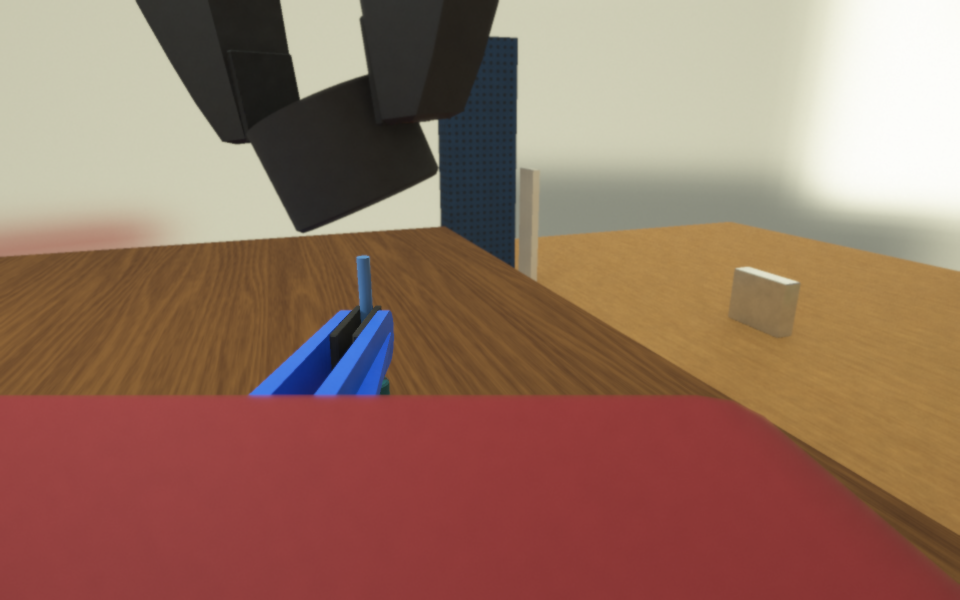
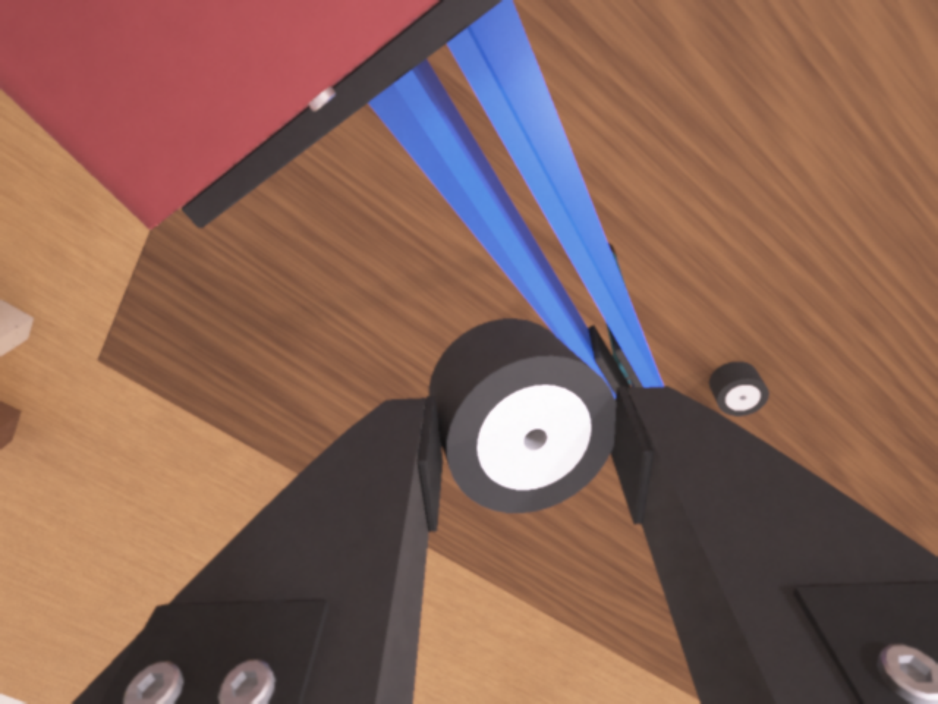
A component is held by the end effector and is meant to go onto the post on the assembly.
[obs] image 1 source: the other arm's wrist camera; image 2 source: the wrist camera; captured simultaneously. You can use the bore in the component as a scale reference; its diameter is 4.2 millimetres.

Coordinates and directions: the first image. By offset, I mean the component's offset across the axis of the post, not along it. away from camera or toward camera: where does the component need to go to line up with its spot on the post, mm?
away from camera, 56.6 mm
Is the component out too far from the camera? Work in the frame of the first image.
No
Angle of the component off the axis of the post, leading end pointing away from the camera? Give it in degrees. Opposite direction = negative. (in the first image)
-6
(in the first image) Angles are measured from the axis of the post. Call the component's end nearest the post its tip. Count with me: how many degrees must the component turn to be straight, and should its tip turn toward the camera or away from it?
6 degrees, away from the camera.
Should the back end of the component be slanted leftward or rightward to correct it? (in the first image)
It should be slanted rightward.
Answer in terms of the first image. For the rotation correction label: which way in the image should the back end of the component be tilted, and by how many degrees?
Right, 22°
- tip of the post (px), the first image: x=363, y=257
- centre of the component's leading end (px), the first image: x=370, y=202
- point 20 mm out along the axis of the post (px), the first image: x=358, y=188
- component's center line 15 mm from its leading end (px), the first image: x=333, y=125
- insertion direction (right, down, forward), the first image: [0.00, 0.95, 0.31]
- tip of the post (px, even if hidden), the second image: x=657, y=460
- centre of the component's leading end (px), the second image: x=501, y=388
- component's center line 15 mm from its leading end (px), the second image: x=527, y=427
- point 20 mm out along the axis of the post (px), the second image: x=674, y=523
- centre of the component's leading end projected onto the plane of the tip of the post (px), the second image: x=507, y=325
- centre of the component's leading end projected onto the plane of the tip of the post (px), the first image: x=377, y=321
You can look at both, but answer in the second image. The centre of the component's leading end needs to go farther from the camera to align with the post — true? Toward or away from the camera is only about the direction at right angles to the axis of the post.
yes
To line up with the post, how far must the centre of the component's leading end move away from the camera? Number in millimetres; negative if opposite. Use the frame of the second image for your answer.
47.0
